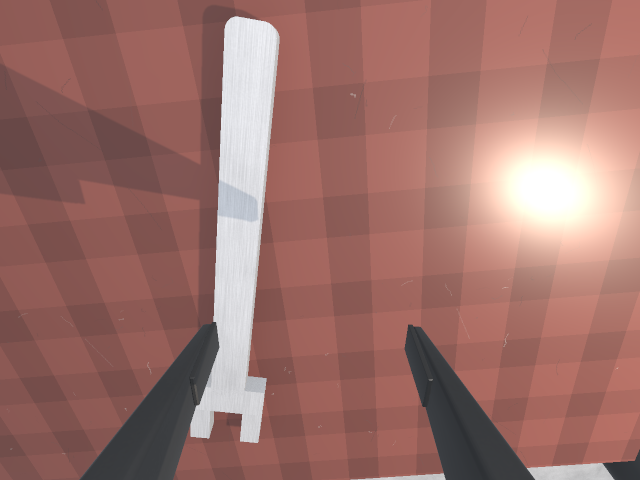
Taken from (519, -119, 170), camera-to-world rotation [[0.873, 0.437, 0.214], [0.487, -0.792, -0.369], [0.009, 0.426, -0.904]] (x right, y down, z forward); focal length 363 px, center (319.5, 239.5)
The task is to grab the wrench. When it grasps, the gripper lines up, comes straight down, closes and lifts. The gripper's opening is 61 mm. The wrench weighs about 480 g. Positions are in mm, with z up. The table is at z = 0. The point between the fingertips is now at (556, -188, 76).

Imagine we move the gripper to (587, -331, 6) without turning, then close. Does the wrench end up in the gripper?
No.

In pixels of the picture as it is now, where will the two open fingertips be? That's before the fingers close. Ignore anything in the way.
(205, 431) and (298, 432)

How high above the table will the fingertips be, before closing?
6 mm
